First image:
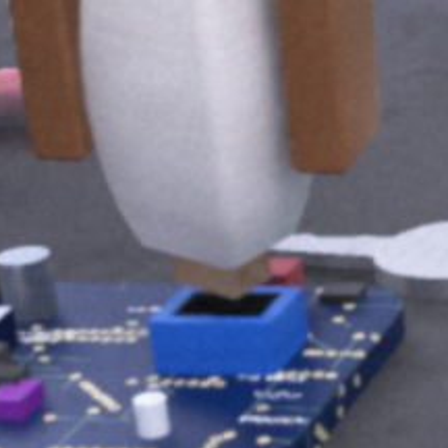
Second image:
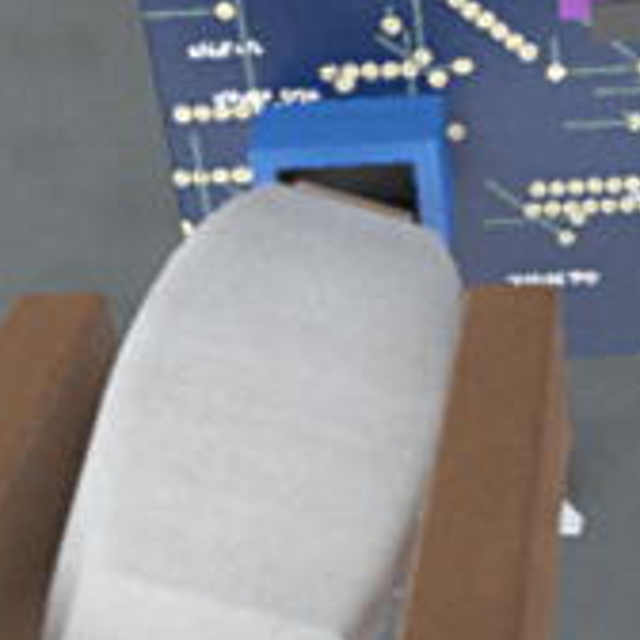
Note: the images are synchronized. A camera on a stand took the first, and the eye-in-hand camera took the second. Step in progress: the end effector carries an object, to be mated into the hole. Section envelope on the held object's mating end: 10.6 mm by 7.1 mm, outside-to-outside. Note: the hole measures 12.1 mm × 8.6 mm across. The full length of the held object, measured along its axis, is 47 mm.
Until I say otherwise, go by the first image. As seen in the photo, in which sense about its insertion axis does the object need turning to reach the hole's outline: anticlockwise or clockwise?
anticlockwise
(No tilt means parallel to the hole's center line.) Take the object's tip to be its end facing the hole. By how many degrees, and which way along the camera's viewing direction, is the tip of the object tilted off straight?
6.2° away from the camera
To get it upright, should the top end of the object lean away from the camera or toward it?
away
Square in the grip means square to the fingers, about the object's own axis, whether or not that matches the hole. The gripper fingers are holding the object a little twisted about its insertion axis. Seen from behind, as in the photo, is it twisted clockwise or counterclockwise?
Clockwise
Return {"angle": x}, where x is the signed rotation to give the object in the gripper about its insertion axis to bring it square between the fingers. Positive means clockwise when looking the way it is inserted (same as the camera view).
{"angle": -21.0}
